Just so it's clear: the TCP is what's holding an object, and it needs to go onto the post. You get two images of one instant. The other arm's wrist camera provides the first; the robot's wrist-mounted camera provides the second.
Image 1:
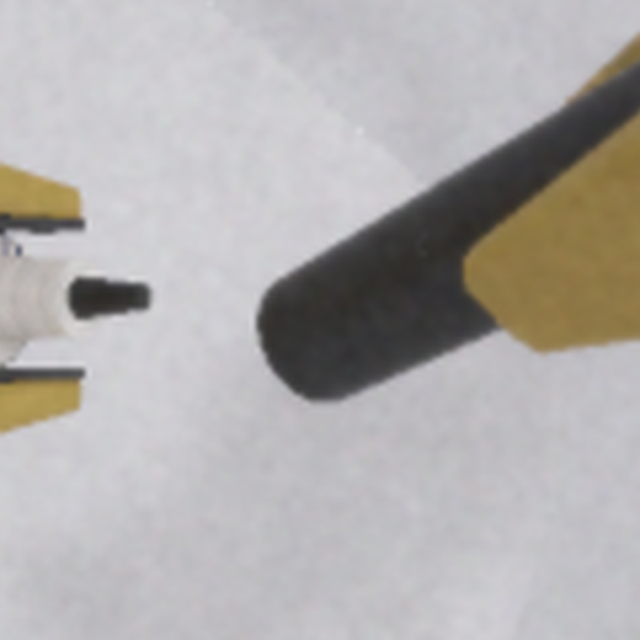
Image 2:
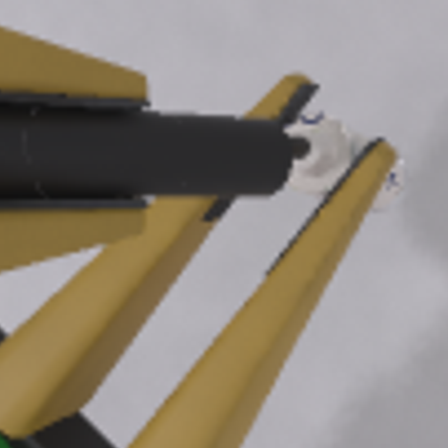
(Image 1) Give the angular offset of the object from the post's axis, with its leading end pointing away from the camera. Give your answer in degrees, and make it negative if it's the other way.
21.6
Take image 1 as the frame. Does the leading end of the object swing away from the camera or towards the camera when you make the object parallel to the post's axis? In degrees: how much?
21.6° towards
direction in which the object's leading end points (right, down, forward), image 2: [0.75, 0.01, 0.66]
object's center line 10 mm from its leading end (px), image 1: [390, 297]
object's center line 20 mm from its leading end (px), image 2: [160, 155]
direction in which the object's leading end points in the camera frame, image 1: [-0.48, 0.33, 0.82]
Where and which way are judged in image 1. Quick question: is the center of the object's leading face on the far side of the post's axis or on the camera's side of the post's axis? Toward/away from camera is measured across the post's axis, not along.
camera's side
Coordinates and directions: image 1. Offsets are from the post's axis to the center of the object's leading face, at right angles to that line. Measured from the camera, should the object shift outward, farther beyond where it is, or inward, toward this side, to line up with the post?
Outward
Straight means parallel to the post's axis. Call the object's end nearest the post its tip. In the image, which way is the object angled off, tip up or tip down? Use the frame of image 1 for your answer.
Tip down
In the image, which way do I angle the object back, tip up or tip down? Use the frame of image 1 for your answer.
Tip up
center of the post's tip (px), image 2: [287, 142]
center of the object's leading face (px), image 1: [311, 338]
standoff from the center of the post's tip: 18.9 mm
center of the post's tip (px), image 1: [144, 297]
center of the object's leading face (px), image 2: [264, 157]
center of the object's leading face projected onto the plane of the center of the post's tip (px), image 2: [295, 168]
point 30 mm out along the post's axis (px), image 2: [234, 120]
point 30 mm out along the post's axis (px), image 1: [449, 293]
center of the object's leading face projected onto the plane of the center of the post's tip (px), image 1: [129, 337]
